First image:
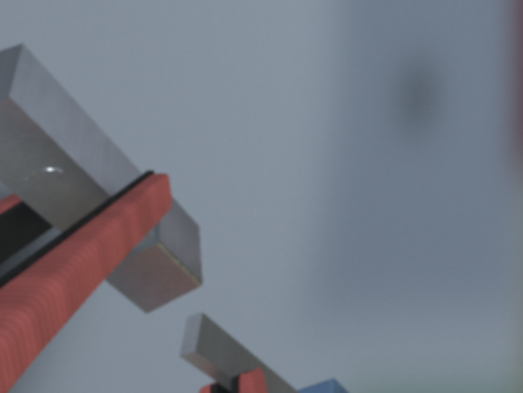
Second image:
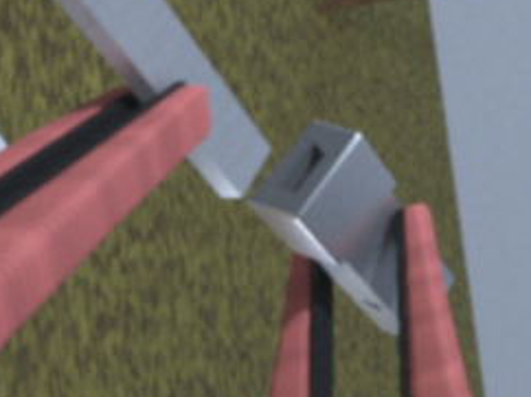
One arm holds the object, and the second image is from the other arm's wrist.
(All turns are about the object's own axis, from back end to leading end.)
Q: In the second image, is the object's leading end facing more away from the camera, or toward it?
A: Toward

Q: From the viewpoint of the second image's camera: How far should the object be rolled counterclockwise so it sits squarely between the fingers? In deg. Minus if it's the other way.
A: 31

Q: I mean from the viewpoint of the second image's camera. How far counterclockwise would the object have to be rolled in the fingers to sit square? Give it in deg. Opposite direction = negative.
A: 31

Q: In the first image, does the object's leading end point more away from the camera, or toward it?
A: Away
